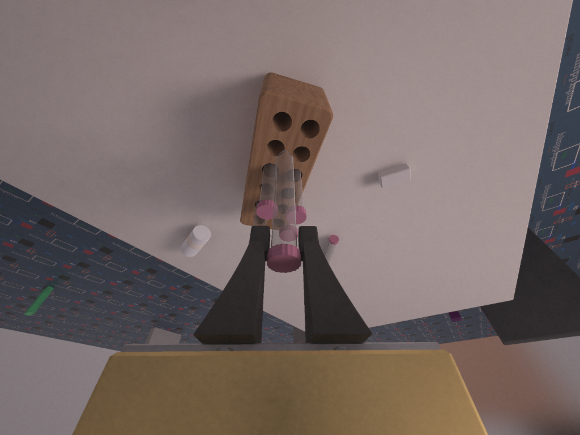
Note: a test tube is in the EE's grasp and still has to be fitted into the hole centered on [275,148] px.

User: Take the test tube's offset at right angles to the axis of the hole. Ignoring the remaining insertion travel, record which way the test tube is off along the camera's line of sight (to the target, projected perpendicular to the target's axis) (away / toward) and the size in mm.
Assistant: Toward, 7.4 mm
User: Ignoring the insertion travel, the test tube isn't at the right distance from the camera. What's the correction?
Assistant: Move it farther from the camera.
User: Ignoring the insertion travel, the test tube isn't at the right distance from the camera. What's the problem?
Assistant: It's too close to the camera.
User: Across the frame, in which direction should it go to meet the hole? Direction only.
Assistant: left
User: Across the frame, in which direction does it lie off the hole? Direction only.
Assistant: right
